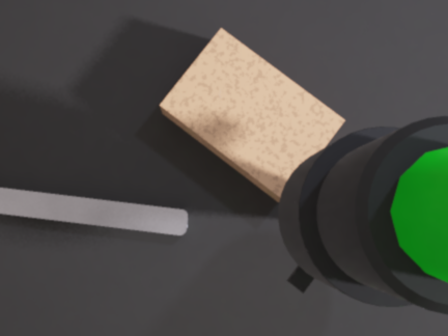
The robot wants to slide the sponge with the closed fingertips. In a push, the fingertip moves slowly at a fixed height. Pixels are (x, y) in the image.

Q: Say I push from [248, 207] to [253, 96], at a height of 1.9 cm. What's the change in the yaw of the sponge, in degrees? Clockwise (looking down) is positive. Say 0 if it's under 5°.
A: -11
